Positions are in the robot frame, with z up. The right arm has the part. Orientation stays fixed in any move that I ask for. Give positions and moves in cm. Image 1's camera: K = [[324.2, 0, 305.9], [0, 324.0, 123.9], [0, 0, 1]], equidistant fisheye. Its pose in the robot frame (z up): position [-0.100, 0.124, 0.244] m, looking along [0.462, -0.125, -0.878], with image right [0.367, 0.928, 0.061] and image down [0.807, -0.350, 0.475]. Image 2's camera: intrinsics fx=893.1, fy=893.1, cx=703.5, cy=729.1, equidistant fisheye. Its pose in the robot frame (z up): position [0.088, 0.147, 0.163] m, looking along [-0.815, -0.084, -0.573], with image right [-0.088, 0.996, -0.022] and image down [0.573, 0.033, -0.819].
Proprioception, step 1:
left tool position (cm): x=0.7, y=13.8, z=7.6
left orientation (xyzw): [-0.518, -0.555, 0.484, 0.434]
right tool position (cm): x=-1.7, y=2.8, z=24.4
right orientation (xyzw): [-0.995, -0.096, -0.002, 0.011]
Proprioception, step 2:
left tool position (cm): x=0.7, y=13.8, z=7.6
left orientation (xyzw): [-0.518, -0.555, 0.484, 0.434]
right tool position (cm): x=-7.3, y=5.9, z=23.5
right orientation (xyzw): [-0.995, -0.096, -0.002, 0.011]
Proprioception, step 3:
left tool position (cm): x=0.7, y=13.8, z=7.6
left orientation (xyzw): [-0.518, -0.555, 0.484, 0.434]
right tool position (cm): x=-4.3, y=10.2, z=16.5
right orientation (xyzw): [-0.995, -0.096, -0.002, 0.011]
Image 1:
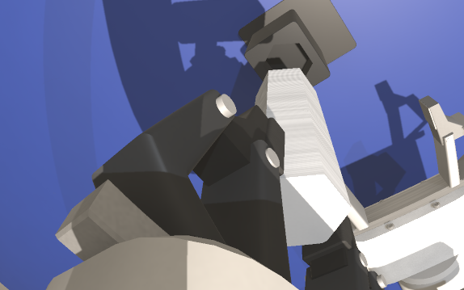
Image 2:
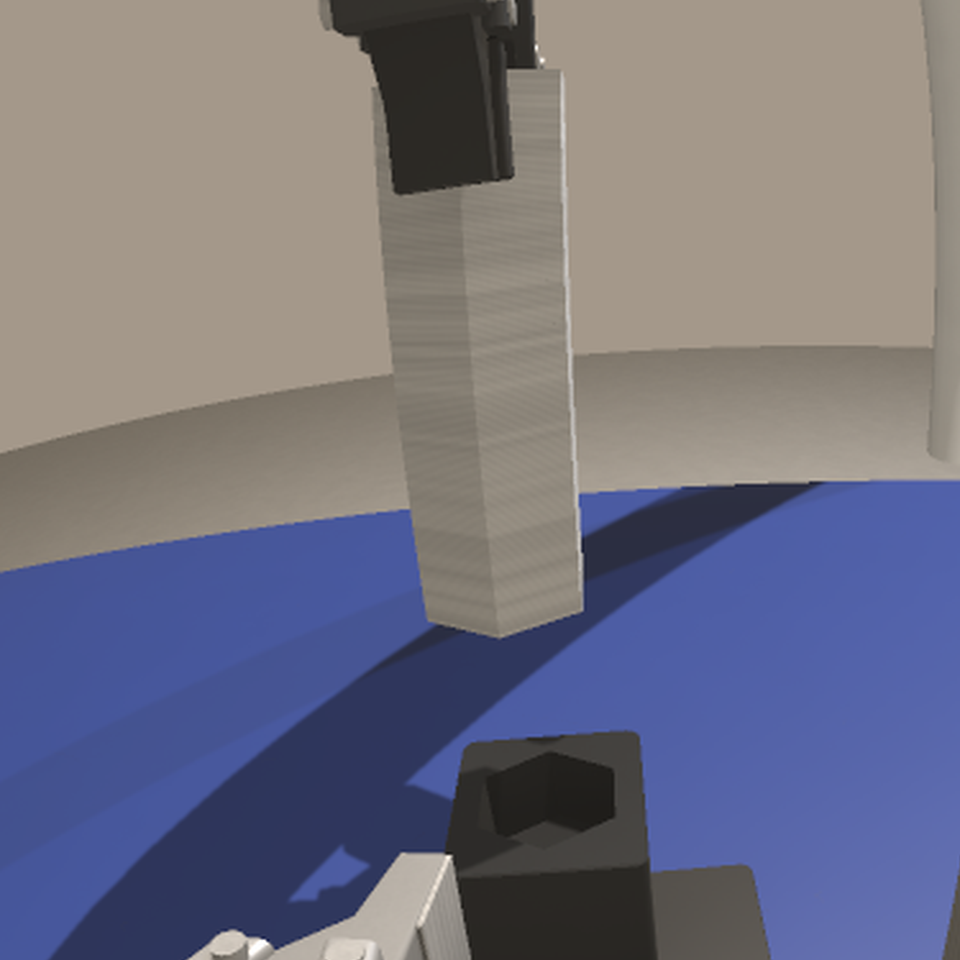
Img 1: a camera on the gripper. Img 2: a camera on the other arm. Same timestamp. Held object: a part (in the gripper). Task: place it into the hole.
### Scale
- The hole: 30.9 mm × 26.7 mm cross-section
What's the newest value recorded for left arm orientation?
[-0.518, -0.555, 0.484, 0.434]
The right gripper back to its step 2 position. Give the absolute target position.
x=-7.3, y=5.9, z=23.5
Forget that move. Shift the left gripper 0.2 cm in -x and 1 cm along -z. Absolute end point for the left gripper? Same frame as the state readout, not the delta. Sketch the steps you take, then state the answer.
Now at x=0.7, y=13.8, z=7.6
Move by x=-0.2, y=0.0, z=-1.0
x: 0.7 - 0.2 = 0.5
y: 13.8 + 0.0 = 13.8
z: 7.6 - 1.0 = 6.6
Final answer: x=0.5, y=13.8, z=6.6
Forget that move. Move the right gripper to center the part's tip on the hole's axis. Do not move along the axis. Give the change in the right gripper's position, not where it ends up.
x=0.0, y=0.2, z=0.0
